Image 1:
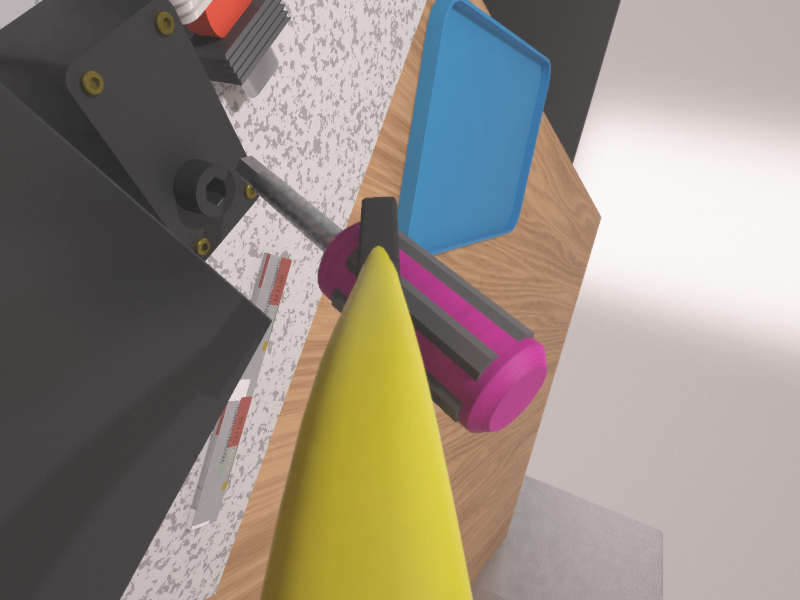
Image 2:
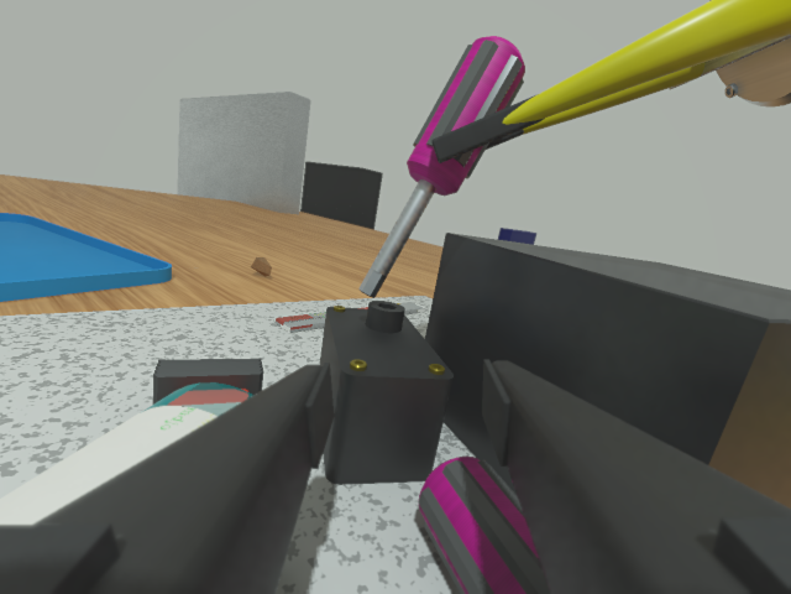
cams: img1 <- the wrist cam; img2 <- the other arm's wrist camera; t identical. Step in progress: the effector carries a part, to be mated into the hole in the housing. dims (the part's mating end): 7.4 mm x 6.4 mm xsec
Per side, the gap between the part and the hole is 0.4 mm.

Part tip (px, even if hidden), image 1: (245, 166)
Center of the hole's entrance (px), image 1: (216, 191)
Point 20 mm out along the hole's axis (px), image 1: (270, 205)
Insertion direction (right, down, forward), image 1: [-0.87, -0.27, 0.41]
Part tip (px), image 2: (366, 294)
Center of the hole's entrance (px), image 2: (387, 306)
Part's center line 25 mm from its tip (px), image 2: (397, 238)
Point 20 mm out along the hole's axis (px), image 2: (395, 258)
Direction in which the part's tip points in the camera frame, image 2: [-0.49, 0.87, 0.08]
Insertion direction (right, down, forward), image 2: [-0.17, 0.96, 0.24]
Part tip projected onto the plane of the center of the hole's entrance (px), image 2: (364, 305)
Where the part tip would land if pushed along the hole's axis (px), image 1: (233, 163)

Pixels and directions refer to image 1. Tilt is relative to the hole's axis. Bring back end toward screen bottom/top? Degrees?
Toward screen top, 18.4°

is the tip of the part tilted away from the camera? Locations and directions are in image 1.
yes

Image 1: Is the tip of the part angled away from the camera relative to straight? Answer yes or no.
yes

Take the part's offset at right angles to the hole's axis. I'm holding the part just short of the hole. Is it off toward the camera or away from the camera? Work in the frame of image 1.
It's off away from the camera.

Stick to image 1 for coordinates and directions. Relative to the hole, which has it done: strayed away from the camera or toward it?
away

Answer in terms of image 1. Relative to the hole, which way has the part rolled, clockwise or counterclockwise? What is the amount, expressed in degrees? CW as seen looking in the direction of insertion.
20.4° clockwise

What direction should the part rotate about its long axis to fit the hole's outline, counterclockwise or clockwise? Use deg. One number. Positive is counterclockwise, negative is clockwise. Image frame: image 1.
20.4

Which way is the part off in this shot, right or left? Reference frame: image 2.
It's off to the left.

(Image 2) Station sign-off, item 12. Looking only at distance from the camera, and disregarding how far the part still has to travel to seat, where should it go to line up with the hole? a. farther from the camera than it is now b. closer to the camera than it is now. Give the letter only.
a

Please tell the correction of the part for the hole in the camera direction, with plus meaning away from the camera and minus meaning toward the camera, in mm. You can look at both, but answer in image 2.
+4.4 mm
